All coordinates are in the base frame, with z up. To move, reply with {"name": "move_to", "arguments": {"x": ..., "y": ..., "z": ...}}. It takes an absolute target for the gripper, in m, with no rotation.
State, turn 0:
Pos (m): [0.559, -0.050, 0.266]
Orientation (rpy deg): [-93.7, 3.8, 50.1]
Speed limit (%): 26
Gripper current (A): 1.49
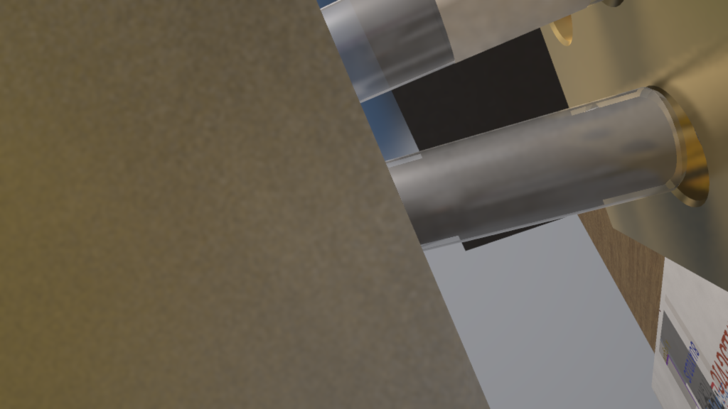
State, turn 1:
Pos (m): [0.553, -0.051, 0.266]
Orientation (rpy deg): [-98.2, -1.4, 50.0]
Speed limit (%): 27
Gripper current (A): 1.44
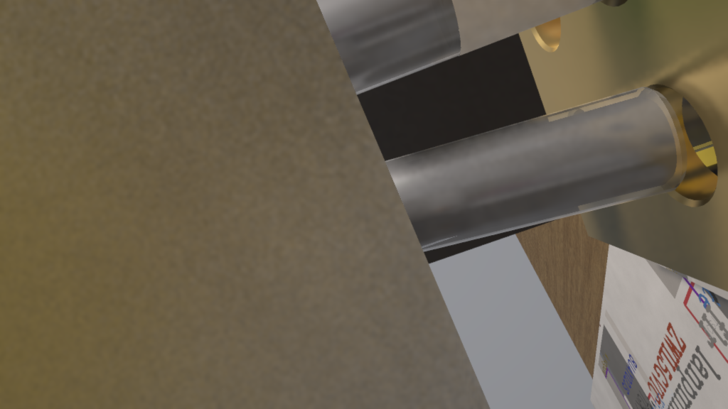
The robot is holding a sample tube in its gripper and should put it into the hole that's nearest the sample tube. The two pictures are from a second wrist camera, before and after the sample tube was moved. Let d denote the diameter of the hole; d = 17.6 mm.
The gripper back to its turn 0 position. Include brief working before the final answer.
Now at [0.553, -0.051, 0.266]
Move by [0.006, 0.001, 0.000]
x: 0.553 + 0.006 = 0.559
y: -0.051 + 0.001 = -0.050
z: 0.266 + 0.000 = 0.266
Final answer: {"name": "move_to", "arguments": {"x": 0.559, "y": -0.050, "z": 0.266}}

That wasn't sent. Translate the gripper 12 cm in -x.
{"name": "move_to", "arguments": {"x": 0.433, "y": -0.051, "z": 0.266}}
